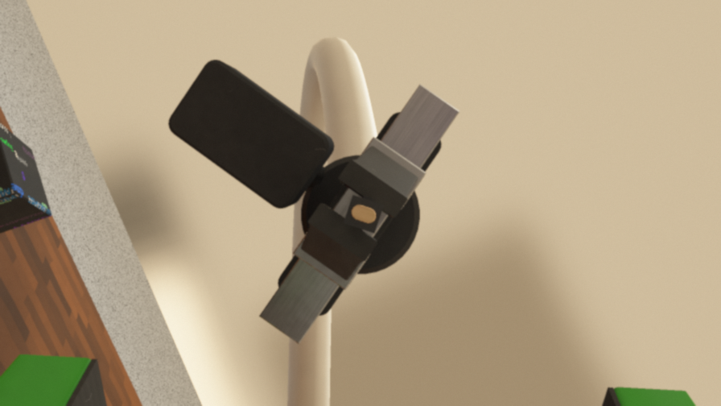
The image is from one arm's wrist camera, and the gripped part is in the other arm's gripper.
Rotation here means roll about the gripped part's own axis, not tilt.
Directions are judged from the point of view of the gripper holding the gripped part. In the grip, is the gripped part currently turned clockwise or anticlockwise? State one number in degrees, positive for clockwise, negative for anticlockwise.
+16

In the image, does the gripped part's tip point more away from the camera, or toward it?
toward
